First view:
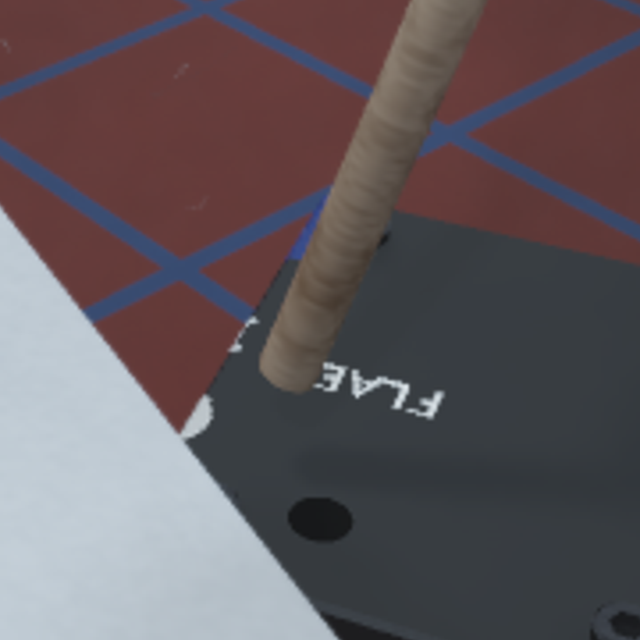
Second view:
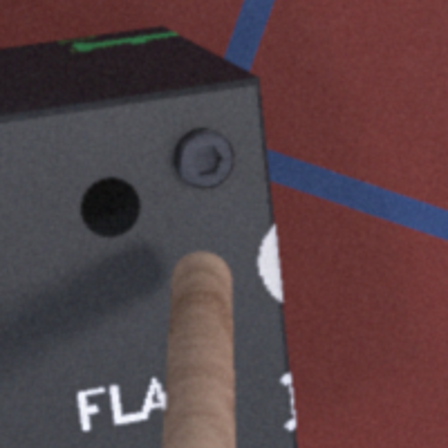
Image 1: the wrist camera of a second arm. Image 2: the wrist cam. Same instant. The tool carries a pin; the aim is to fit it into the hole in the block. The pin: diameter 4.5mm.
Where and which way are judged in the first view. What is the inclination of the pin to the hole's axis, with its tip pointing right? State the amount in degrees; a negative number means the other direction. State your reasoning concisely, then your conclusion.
Tip at (287, 370)
30 mm back along its center line: (430, 43)
If it were straight, that would be at (304, 19)
The difference has a component of 127.6 px right
At about 15.18 px/mm, that's 127.6 / 15.18 = 8.4 mm
Its rear end leans asin(8.4 / 30) = 16° that way, so its tip points left
Answer: -16
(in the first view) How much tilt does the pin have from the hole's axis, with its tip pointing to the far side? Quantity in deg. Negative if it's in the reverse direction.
0
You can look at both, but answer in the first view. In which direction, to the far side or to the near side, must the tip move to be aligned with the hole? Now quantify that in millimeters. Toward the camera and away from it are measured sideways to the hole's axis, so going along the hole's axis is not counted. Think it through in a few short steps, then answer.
The first view: tip at (287, 370), hole at (320, 519)
The second view: tip at (201, 280), hole at (110, 207)
Let g be the gap along the axis, d the offset away from the first view's camera, and s the offset to the right in the first view
s ≈ -3.0 mm
In the first view it looks 10.6 mm out along the axis: 0.73 g + 0.68 d + 0.01 s = 10.6
In the second view it looks 8.7 mm out along the axis: 0.3 g + 0.89 d - 0.35 s = 8.7
Solving: g = 9.6 mm, d = 5.4 mm
Answer: 5.4 mm to the near side
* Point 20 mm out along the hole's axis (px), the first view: (333, 303)
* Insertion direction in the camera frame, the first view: [0.04, 0.87, 0.48]
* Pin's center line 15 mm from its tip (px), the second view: (200, 354)
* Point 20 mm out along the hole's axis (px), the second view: (173, 267)
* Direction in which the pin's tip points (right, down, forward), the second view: [-0.07, -0.40, 0.91]
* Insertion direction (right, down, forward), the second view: [-0.33, -0.30, 0.90]
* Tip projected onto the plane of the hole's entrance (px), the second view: (171, 251)
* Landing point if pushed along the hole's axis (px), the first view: (283, 466)
